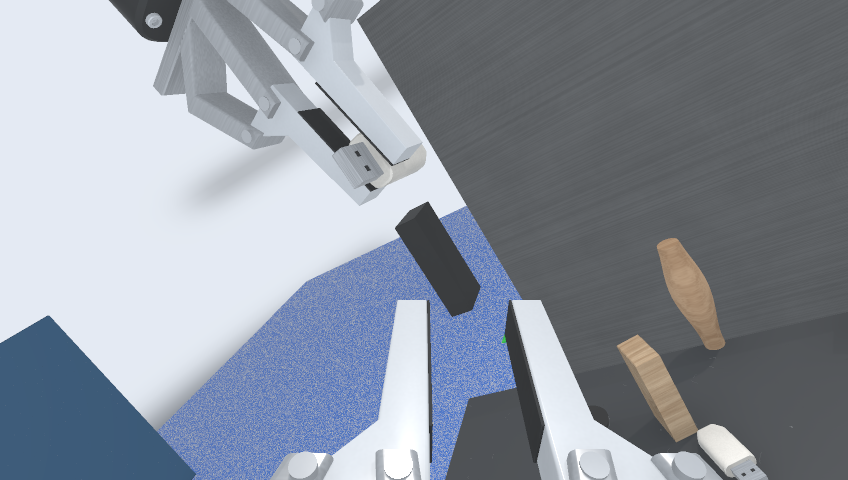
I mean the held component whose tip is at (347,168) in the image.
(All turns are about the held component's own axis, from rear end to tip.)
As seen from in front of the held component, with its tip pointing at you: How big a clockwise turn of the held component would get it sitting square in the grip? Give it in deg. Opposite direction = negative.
-10
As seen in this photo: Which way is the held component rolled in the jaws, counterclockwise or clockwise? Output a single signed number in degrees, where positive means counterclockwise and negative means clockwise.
-10
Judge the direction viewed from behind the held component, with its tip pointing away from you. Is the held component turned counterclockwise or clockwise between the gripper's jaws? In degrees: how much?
Counterclockwise, 10°
